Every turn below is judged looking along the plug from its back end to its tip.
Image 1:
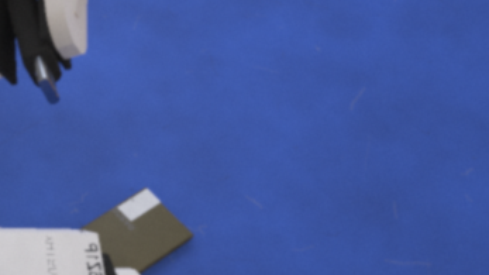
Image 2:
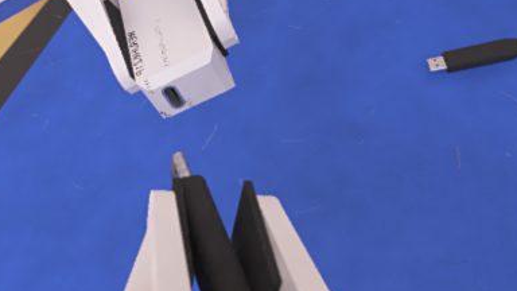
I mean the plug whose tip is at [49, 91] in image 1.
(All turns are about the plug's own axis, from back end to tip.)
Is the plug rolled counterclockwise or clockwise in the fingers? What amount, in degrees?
Counterclockwise, 1°
